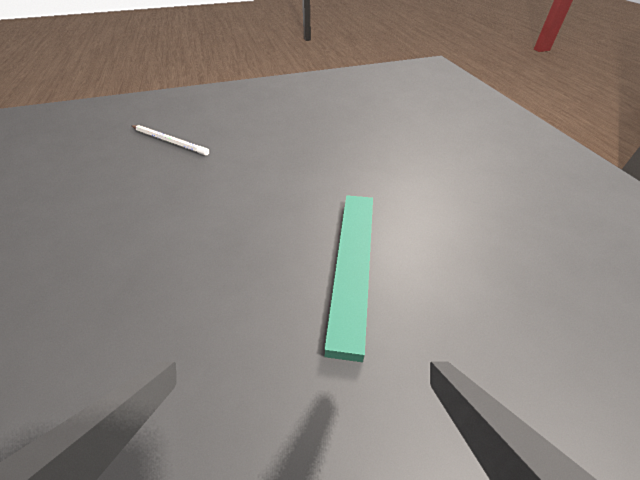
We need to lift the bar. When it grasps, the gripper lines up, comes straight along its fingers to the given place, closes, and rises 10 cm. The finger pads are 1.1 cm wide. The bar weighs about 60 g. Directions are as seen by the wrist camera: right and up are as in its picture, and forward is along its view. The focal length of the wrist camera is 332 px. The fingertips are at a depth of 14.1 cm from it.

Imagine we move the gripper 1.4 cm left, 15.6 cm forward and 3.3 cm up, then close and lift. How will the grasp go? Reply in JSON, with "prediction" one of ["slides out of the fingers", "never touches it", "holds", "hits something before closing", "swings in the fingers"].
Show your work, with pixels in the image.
Open fingertips: (236, 266) and (356, 266)
Their height above the table: 0.9 cm
Way in: a finger hits the bar at (364, 272).
Answer: {"prediction": "hits something before closing"}

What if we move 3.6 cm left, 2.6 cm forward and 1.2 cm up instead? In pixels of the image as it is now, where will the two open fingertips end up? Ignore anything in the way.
(127, 328) and (341, 327)

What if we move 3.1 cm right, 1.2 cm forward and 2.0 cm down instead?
(254, 406) and (487, 405)
